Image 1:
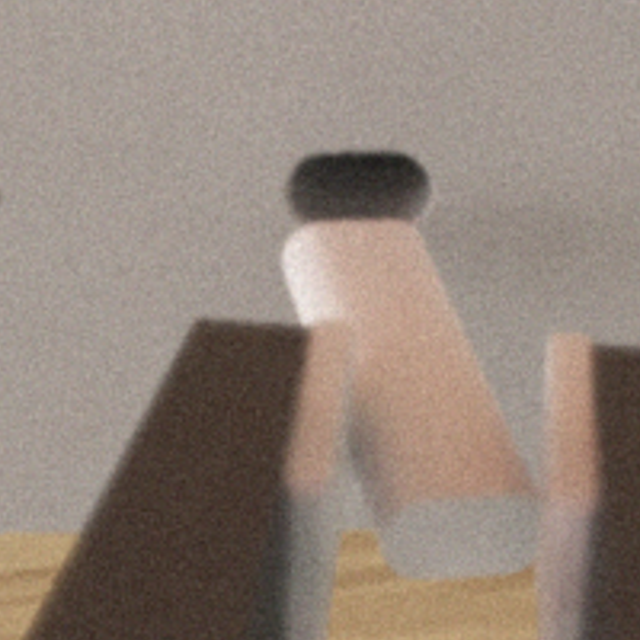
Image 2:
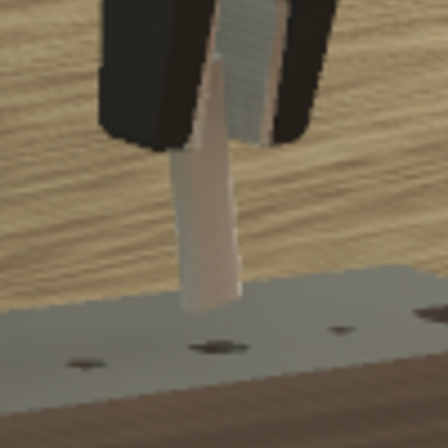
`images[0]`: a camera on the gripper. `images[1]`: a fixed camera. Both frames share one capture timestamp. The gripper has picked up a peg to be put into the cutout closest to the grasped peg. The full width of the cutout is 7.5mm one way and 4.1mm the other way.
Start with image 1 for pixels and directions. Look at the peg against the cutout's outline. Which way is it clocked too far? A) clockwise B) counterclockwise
A
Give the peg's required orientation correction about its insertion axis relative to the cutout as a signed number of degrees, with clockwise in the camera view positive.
-5°
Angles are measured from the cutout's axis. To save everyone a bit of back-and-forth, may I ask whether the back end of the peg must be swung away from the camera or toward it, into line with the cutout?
Toward
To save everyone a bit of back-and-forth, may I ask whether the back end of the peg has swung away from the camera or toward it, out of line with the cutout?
Away
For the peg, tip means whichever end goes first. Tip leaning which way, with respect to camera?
Toward the camera.
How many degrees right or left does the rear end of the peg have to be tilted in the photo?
14° left.
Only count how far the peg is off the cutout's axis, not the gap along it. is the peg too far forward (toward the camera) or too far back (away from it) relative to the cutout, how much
too far back, 1.7 mm
